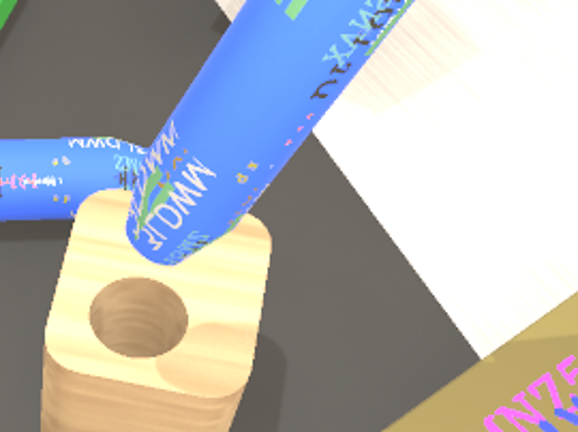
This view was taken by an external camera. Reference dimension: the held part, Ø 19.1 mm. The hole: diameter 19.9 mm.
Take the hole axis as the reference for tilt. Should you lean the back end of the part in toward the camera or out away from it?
toward
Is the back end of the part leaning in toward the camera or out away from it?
away
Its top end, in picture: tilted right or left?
right
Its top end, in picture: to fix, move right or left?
left
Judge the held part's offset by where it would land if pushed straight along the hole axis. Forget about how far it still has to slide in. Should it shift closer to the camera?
No
